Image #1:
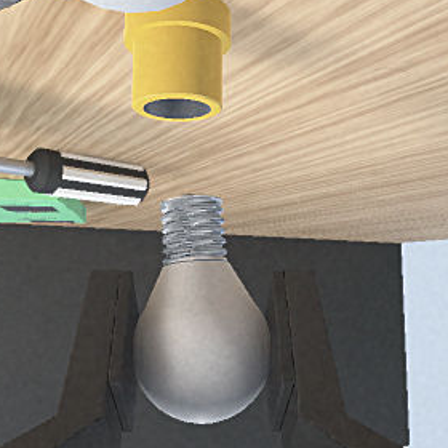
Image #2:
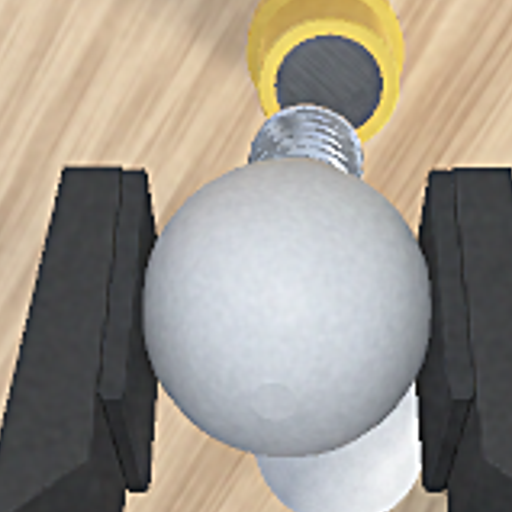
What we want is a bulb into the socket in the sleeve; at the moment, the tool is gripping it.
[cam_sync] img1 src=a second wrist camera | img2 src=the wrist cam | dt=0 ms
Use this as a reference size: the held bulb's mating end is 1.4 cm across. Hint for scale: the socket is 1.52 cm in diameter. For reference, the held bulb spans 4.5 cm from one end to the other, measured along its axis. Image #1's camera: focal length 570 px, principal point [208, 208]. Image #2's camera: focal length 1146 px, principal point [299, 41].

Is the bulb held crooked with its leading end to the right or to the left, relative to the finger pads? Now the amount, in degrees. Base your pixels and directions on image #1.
Left, 5°

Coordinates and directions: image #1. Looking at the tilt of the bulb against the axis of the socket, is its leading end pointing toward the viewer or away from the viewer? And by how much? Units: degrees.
Away, 6°

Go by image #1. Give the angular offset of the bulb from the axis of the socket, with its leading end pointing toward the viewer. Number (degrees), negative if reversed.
-6

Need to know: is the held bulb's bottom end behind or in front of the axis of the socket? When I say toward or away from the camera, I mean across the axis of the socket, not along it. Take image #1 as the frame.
In front

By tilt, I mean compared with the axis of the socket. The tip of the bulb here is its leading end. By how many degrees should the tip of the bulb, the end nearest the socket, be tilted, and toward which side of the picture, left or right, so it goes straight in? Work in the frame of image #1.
4° to the right
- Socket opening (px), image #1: [177, 109]
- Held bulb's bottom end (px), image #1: [191, 201]
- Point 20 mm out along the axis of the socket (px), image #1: [176, 198]
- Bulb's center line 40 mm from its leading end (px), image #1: [205, 395]
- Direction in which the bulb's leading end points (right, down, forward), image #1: [-0.08, -0.97, 0.23]
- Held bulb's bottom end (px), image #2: [307, 152]
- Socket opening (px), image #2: [328, 86]
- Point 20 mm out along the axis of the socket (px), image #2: [334, 140]
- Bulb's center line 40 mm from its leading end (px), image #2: [278, 363]
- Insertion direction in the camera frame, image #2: [-0.01, -0.29, 0.96]
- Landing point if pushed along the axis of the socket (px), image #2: [305, 95]
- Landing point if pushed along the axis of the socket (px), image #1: [191, 107]

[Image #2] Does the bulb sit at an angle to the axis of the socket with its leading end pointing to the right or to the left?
Right

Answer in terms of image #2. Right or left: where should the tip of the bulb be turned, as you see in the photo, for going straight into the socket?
left

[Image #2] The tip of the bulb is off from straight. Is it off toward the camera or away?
toward

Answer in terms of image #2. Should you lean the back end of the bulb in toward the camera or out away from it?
toward
